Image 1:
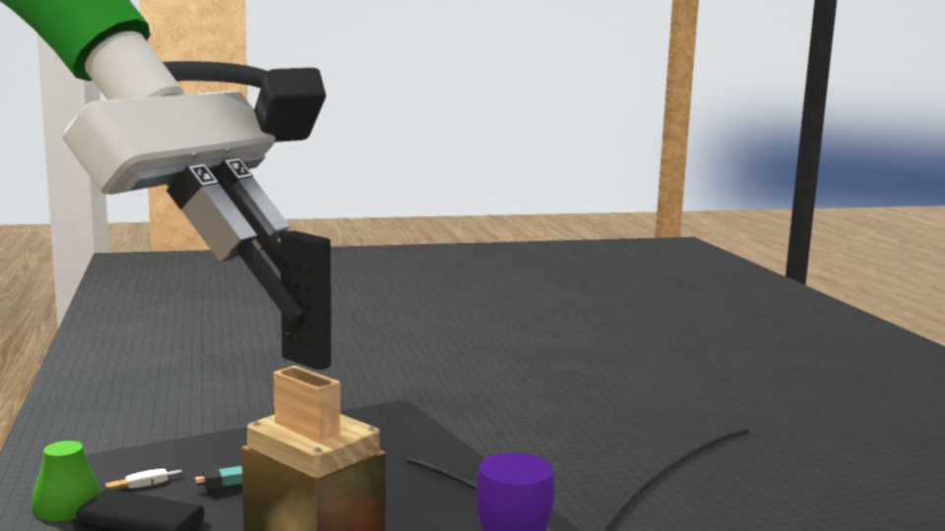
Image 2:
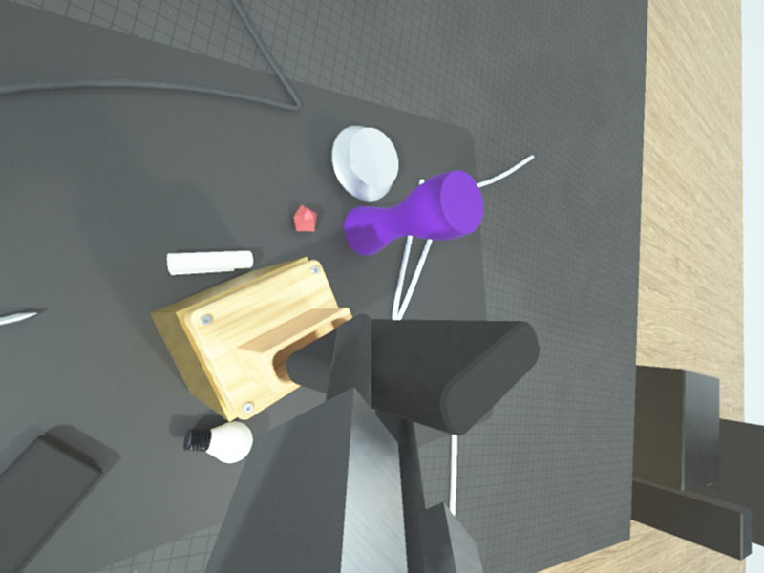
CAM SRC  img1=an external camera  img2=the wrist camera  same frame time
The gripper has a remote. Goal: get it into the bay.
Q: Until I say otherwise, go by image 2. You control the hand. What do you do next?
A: It's lined up and straight, so push it straight in.

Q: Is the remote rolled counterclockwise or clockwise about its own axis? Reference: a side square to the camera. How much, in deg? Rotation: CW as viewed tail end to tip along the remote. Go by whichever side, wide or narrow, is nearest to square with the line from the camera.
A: Counterclockwise, 35 deg

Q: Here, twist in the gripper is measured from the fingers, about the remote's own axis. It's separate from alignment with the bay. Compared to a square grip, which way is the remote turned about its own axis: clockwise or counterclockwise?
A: Clockwise
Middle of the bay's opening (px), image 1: [306, 376]
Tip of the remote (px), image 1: [306, 361]
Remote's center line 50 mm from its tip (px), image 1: [305, 287]
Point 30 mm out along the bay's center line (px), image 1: [306, 333]
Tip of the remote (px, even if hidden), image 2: [328, 349]
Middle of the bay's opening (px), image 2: [316, 348]
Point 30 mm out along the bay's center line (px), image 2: [353, 353]
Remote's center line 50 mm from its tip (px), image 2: [406, 361]
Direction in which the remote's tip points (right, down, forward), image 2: [-0.59, 0.05, 0.81]
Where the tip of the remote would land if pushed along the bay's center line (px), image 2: [316, 348]
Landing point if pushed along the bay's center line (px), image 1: [306, 376]

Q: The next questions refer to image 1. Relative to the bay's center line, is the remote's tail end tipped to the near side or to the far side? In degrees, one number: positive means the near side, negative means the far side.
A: 0

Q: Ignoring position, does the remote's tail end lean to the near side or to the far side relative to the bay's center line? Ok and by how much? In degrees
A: 0 deg
